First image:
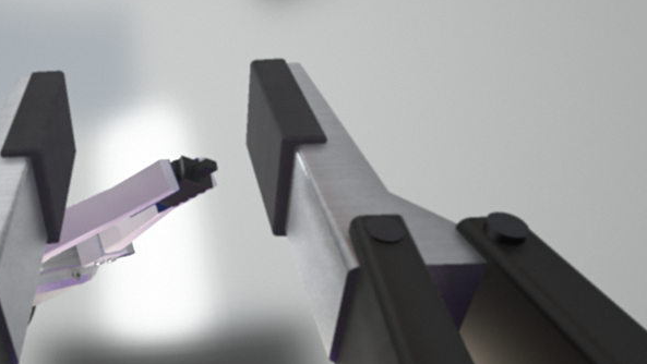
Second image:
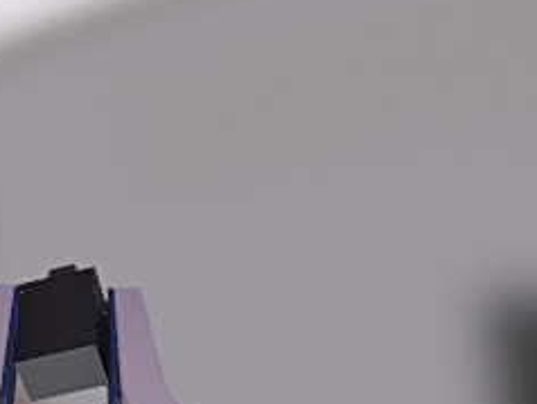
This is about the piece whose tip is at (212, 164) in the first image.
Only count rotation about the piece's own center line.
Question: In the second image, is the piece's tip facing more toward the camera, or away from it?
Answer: Away
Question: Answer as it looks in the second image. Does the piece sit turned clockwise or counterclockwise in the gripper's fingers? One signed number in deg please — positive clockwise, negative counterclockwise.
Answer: -18
